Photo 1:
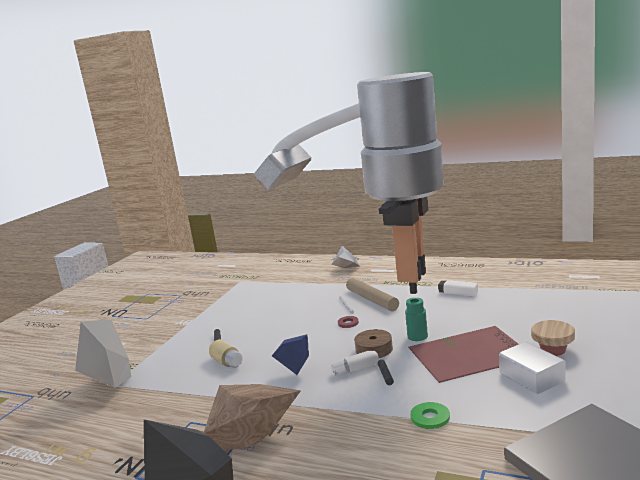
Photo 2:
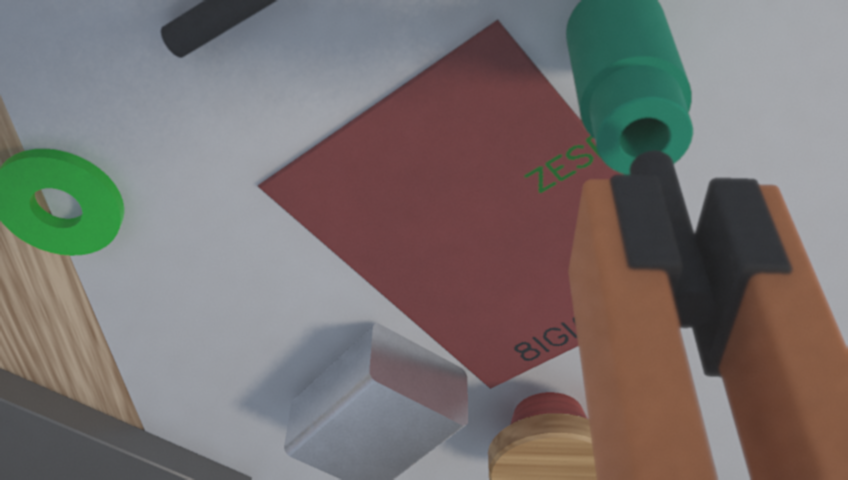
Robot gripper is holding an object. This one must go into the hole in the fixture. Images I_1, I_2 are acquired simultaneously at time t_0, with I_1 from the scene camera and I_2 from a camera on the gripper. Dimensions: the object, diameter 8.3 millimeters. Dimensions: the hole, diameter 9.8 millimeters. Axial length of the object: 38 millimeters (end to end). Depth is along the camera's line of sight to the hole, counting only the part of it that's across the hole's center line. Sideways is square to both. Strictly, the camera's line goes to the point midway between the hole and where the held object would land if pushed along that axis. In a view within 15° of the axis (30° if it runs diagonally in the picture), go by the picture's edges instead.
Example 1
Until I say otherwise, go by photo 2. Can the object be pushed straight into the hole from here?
Yes. It's lined up and straight, so push it straight in.
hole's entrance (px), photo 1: x=414, y=300
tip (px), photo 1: x=413, y=292
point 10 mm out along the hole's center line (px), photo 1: x=413, y=292
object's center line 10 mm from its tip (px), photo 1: x=412, y=284
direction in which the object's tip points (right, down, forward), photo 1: [0.13, 0.94, 0.30]
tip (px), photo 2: x=651, y=168
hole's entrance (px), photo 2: x=644, y=139
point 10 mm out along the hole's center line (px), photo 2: x=652, y=169
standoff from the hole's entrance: 9.7 mm
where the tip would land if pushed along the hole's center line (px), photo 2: x=643, y=138
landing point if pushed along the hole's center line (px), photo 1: x=414, y=300
